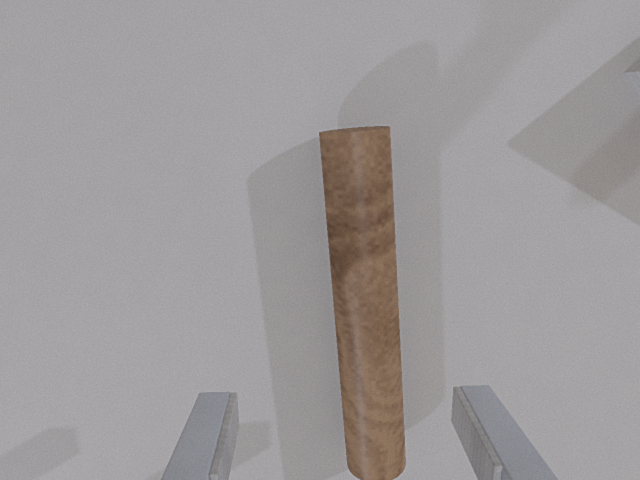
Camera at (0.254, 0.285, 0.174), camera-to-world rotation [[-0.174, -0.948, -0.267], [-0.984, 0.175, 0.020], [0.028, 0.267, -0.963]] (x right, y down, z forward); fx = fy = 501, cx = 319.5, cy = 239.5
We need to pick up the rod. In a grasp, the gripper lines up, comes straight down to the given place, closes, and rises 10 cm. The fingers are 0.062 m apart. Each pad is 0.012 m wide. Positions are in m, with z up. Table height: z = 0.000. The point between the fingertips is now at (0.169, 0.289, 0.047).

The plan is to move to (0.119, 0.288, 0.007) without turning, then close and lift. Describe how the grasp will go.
It's held firmly, and lifts cleanly.

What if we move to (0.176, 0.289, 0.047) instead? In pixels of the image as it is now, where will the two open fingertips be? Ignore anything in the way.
(233, 387) and (449, 382)

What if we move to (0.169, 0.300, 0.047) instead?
(200, 415) and (414, 409)
